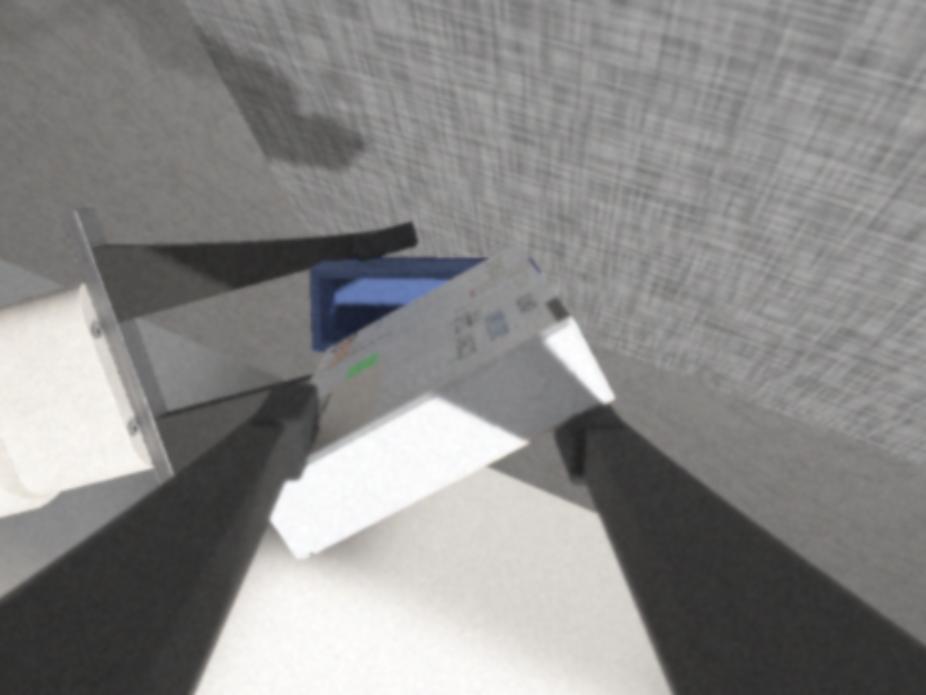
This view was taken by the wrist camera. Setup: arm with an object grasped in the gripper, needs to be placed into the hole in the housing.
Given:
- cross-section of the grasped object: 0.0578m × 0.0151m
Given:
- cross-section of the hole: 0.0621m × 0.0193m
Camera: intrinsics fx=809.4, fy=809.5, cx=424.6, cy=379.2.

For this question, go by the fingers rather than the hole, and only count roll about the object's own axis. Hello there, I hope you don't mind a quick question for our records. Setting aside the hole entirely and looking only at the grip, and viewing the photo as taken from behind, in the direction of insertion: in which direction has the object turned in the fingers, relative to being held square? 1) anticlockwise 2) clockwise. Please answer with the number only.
1
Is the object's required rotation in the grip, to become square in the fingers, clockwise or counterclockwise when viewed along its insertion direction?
Clockwise
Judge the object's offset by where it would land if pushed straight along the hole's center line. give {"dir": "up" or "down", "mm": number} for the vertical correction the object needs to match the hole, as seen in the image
{"dir": "down", "mm": 1.2}
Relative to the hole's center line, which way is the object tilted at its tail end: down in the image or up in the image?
Down
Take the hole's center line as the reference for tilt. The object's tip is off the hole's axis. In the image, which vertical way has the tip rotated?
Up
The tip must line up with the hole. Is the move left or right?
Left
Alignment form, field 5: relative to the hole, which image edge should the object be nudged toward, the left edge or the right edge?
Left edge
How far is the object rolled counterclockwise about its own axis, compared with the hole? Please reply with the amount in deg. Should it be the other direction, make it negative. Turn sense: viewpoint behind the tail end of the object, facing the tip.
30
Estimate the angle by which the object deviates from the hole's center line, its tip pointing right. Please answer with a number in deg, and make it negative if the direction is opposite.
-2
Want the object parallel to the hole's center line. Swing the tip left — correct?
No
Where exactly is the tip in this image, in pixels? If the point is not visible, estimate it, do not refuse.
(433, 320)
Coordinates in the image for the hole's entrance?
(424, 313)
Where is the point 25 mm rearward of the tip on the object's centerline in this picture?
(433, 342)
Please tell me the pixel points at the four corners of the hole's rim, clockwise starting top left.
(318, 278), (531, 281), (529, 347), (319, 343)
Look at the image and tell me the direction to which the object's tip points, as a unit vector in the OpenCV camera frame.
[0.02, -0.28, 0.96]
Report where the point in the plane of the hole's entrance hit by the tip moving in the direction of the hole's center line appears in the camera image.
(436, 309)
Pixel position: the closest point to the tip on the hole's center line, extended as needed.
(419, 325)
